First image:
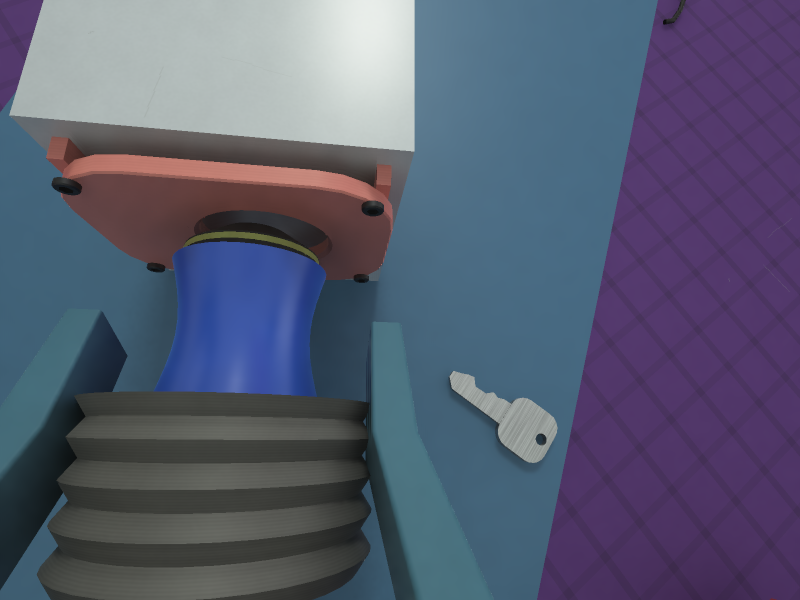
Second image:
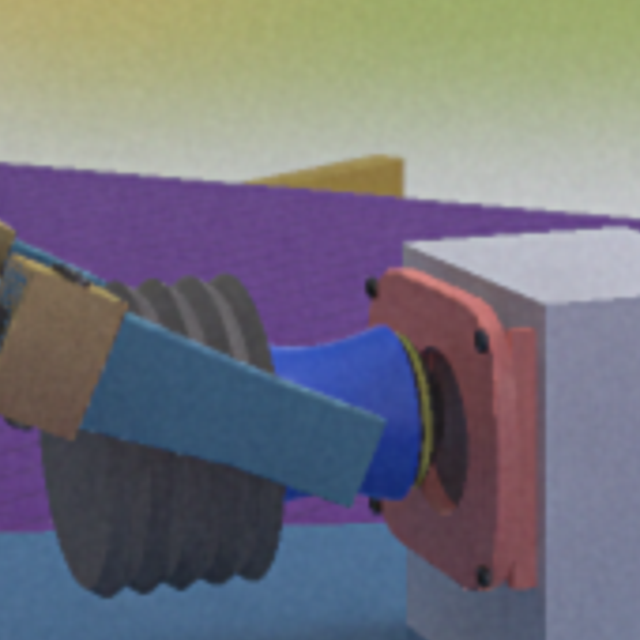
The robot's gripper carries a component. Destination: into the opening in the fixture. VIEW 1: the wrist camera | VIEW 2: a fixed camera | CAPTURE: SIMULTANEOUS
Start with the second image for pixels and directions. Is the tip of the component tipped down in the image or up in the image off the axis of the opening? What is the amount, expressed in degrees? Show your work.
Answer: Tip at (430, 409)
50 mm back along its center line: (177, 433)
If it were straight, that would be at (177, 433)
The difference has a component of 0.0 px down in the image
At about 5.41 px/mm, that's 0.0 / 5.41 = 0.0 mm
Its tail end leans asin(0.0 / 50) = 0° that way
Final answer: 0°
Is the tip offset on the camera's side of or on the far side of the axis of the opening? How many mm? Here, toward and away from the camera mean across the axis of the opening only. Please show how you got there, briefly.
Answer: The second image: tip at (430, 409), opening at (436, 431)
The first image: tip at (256, 236), opening at (265, 241)
Let g be the gap along the axis, d the offset away from the second image's camera, and s the offset downward in the second image
s ≈ -4.3 mm
In the second image it looks 0.8 mm out along the axis: 0.94 g + 0.35 d = 0.8
In the first image it looks -2.2 mm across the axis (right is positive): -0.91 d + 0.41 s = -2.2
Solving: g = 0.7 mm, d = 0.5 mm
Final answer: Far side, 0.5 mm
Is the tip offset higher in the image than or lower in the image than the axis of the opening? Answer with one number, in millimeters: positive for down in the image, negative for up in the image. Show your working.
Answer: Tip at (430, 409), opening at (436, 431)
Gap along the axis ≈ 0.7 mm
Pushed straight in, it lands at (433, 409)
Its miss has a component of 22.2 px up in the image
Scale that way ≈ 5.21 px/mm
Offset = 22.2 / 5.21 = 4.3 mm
Final answer: -4.3
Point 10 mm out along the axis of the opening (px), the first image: (262, 279)
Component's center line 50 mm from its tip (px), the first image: (232, 459)
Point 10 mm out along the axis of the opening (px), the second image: (387, 435)
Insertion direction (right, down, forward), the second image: [0.92, -0.10, 0.38]
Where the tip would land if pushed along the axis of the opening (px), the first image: (256, 234)
